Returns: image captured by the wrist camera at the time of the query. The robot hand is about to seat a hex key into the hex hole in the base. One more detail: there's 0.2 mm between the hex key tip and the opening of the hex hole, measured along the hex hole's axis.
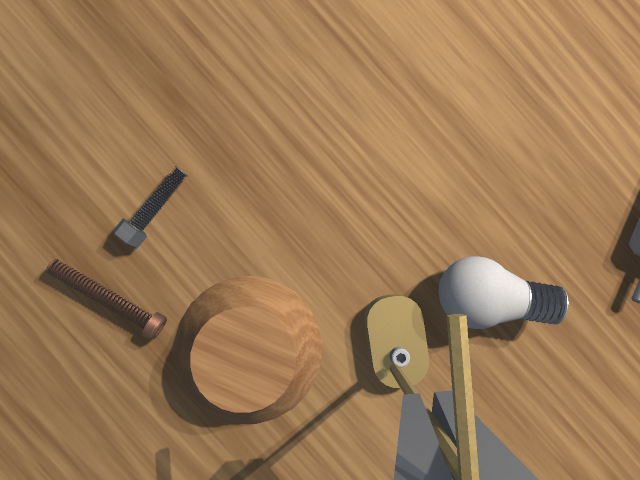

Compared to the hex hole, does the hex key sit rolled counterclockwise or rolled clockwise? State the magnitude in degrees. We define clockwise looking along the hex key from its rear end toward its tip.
4 degrees clockwise
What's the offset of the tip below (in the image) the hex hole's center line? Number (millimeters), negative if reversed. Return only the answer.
3
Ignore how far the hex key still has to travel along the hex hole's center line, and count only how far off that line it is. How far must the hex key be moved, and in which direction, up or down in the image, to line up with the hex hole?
3 mm up
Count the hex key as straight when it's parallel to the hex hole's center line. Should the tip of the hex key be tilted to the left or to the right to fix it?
The tip should be tilted to the left.
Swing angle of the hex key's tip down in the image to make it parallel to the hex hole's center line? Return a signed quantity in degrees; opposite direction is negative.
0
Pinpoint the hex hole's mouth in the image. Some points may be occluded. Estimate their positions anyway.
[401, 358]
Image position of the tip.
[394, 368]
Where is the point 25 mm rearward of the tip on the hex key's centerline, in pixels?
[407, 388]
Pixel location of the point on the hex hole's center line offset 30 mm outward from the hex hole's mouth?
[424, 380]
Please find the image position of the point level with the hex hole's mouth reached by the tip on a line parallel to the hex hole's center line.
[394, 368]
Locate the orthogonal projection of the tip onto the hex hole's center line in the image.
[401, 358]
